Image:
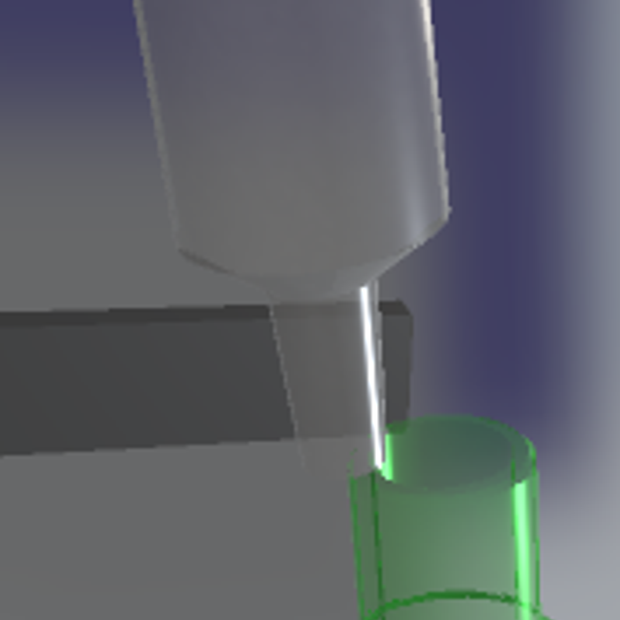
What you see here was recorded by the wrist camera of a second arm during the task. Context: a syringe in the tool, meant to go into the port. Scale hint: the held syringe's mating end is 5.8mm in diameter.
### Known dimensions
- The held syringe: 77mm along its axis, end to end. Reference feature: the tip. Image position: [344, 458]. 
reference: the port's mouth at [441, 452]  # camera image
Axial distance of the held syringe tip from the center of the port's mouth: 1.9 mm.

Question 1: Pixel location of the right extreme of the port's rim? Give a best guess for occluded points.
[513, 447]
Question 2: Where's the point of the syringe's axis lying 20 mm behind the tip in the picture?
[296, 100]
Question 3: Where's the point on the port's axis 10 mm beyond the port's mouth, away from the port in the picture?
[433, 288]
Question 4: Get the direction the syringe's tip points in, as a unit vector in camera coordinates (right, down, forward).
[0.08, 0.92, 0.38]
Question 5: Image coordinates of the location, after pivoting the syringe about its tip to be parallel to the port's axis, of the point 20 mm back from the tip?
[317, 95]
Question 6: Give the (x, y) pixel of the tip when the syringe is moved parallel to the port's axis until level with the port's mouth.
[347, 488]
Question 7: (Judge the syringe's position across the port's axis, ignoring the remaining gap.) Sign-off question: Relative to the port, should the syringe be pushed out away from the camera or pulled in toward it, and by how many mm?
Out away from the camera, 3.4 mm
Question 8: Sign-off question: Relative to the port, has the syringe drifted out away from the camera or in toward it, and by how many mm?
In toward the camera, 3.4 mm
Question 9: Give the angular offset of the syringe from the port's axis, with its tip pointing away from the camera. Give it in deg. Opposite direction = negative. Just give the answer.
2
